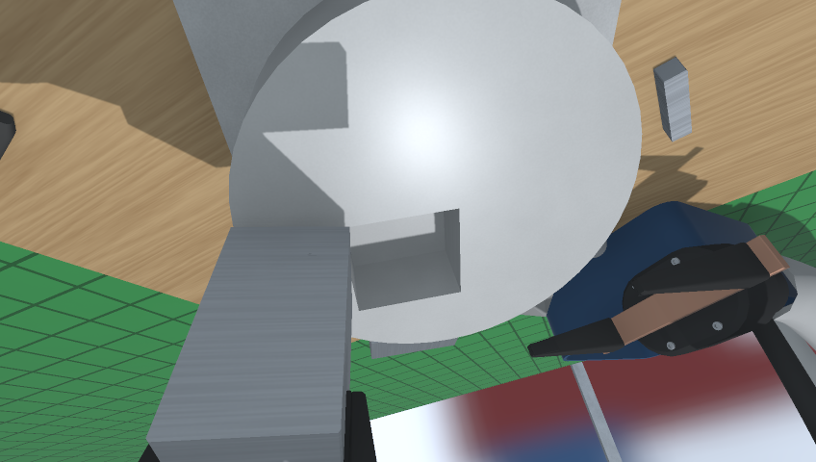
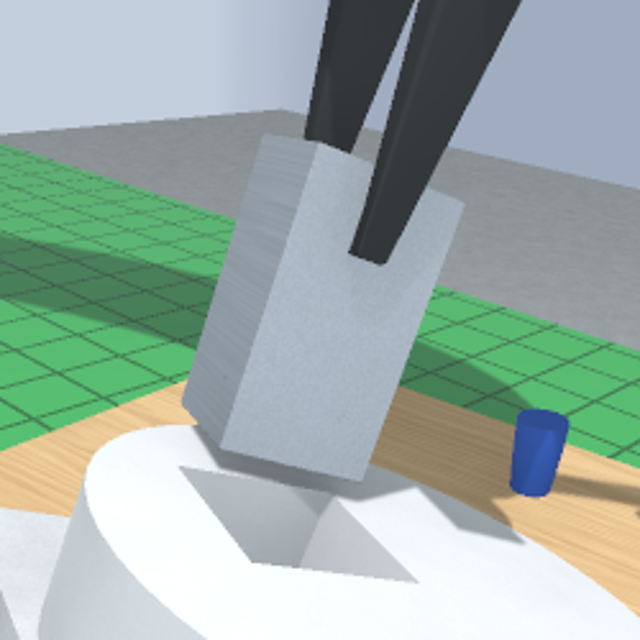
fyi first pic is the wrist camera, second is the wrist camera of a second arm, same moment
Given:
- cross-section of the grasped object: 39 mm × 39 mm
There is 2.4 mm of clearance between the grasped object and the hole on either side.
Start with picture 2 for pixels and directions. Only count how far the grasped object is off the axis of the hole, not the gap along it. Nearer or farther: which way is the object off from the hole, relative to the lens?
Farther
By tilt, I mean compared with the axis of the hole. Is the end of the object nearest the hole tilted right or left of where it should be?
right
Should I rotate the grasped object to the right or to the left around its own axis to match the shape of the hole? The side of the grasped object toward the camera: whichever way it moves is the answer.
Right
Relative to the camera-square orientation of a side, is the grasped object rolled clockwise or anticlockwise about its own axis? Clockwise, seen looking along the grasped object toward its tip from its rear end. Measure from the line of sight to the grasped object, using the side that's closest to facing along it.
Anticlockwise
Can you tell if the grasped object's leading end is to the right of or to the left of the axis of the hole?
Left
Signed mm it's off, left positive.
13.7 mm
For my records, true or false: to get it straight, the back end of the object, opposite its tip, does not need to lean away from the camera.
True
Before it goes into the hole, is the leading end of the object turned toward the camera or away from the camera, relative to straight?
toward
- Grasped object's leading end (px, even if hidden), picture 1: (297, 268)
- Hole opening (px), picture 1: (405, 263)
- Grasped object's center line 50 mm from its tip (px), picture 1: (274, 394)
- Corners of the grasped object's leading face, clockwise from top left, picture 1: (233, 227), (348, 226), (351, 303), (251, 305)
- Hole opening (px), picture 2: (295, 523)
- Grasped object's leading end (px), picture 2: (267, 442)
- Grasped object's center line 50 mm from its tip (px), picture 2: (331, 254)
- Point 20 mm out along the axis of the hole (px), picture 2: (328, 444)
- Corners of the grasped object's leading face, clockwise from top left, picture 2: (182, 404), (306, 436), (358, 482), (220, 449)
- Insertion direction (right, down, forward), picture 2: [-0.36, 0.86, 0.35]
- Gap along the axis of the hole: 3.6 mm
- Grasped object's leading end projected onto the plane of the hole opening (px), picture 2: (262, 454)
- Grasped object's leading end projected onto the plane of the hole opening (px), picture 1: (297, 262)
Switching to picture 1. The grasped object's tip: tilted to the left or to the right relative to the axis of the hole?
Right
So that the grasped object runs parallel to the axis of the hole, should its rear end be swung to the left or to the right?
Right
